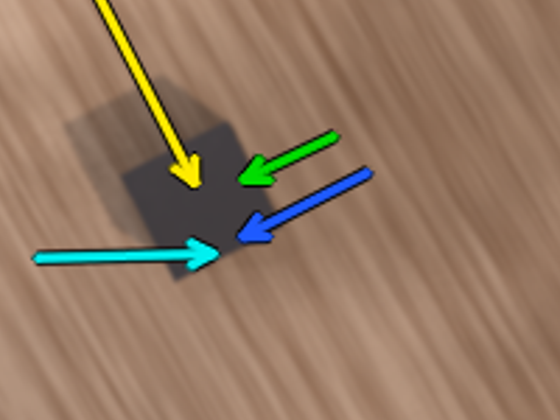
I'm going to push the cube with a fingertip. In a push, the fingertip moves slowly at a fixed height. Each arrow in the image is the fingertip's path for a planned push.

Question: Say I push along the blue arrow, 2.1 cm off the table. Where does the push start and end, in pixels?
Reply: From (367, 173) to (243, 236)

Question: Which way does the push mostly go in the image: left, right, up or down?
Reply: left

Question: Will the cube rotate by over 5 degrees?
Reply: Yes
